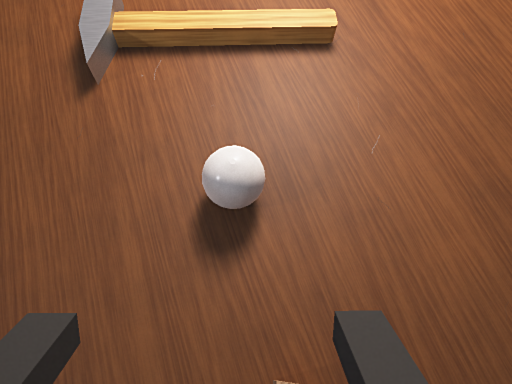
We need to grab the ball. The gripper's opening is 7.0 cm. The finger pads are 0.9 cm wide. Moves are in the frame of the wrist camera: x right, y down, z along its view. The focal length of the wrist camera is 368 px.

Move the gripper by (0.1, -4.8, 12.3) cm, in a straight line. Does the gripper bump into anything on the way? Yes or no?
No

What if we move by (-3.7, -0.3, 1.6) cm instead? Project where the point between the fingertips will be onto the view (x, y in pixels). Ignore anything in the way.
(99, 297)

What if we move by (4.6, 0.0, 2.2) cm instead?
(351, 301)
